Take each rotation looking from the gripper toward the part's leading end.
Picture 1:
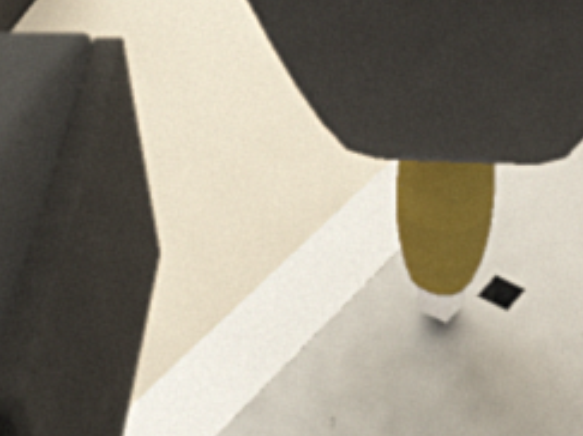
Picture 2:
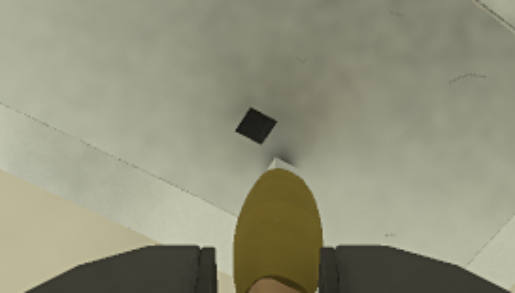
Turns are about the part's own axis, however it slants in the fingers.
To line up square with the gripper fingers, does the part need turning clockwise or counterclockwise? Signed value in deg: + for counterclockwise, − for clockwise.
30
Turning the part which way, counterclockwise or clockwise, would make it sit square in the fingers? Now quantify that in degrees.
counterclockwise, 30°
